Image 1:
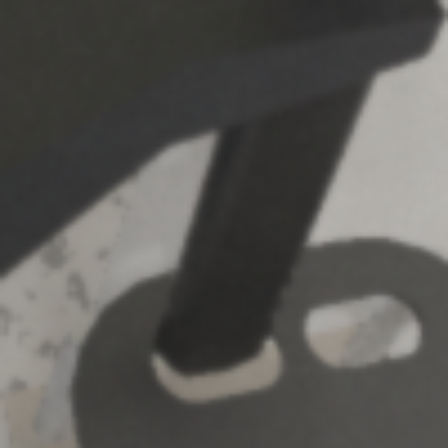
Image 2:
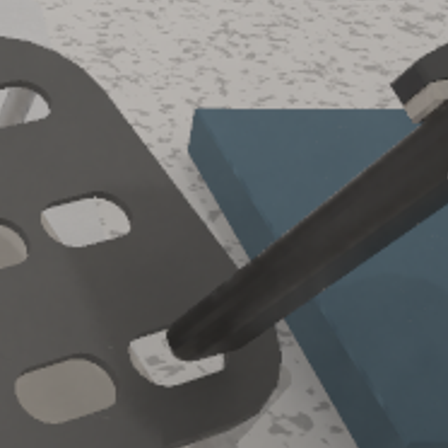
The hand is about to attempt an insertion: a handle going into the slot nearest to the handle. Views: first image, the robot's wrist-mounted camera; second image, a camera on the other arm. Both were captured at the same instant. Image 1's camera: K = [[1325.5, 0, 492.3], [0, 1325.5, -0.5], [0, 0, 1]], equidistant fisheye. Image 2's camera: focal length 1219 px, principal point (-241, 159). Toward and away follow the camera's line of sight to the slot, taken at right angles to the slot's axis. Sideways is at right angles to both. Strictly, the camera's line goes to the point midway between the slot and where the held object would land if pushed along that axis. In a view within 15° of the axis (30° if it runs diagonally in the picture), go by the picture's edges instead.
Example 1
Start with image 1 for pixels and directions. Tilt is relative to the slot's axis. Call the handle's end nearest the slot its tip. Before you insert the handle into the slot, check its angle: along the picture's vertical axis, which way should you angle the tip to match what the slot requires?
Up
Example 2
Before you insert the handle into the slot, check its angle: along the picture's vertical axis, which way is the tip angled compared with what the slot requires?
Down
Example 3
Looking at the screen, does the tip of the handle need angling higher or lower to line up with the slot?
Higher
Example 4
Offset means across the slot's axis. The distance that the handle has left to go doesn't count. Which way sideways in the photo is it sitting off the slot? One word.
left
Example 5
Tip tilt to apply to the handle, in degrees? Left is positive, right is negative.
+4°
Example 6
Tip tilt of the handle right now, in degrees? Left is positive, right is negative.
-4°
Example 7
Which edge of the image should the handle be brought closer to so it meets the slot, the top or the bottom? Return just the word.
top
